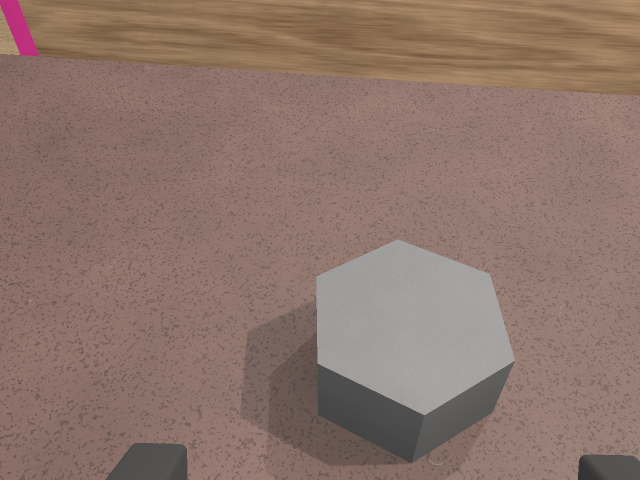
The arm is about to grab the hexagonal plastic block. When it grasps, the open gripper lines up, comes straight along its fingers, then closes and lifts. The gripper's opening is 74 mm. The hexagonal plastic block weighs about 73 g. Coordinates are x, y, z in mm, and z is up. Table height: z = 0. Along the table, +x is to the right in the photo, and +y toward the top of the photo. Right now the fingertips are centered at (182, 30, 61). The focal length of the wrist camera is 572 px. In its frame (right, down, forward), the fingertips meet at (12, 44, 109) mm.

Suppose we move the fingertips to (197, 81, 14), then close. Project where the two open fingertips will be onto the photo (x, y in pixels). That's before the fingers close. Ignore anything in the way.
(288, 366) and (526, 371)

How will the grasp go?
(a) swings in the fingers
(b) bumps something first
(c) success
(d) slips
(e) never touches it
c
